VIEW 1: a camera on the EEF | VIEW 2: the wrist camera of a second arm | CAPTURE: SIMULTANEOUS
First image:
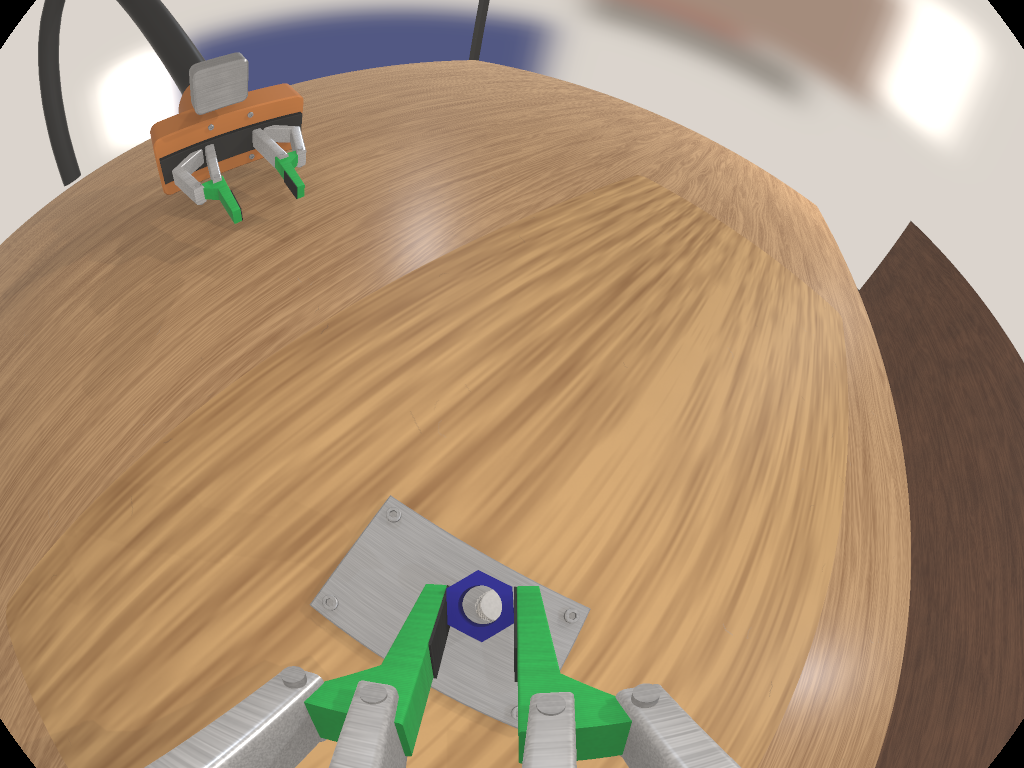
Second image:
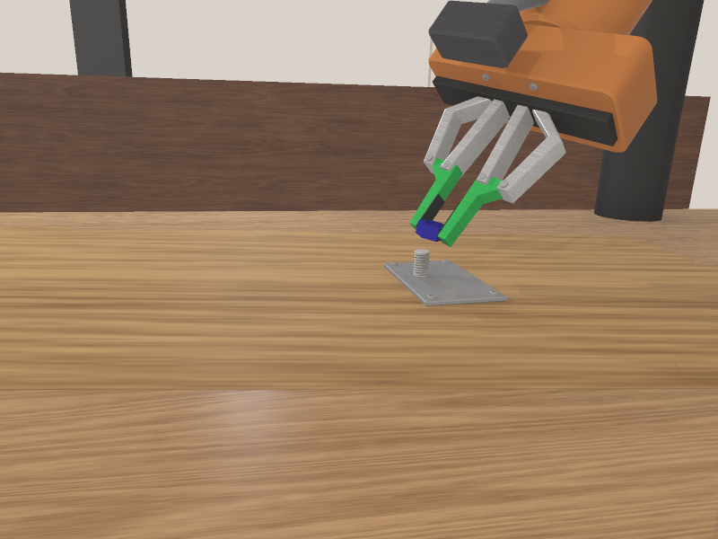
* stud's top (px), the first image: [496, 605]
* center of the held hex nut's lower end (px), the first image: [482, 604]
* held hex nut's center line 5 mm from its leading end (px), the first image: [481, 605]
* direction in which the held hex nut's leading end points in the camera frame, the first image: [0.01, 0.51, 0.86]
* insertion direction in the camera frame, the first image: [-0.18, 0.58, 0.79]
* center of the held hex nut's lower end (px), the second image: [429, 236]
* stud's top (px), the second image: [422, 250]
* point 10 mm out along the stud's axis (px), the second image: [423, 235]
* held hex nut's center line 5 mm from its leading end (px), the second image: [432, 229]
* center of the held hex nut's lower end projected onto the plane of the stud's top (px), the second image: [428, 252]
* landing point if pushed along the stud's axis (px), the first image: [479, 606]
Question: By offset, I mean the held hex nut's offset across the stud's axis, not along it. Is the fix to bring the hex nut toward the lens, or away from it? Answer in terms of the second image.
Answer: Away from the lens, 3 mm.
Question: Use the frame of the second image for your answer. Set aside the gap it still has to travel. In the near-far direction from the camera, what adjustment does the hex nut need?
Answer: Move it farther from the camera.
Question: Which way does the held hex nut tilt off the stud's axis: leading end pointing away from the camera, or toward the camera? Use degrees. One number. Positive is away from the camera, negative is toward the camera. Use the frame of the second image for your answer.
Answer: 3
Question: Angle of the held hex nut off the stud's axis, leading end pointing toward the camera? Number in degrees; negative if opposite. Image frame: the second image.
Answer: -3
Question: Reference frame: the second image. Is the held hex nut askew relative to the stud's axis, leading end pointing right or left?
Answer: left
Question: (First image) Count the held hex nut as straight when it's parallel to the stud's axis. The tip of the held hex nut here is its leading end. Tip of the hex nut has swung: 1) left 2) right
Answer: 2
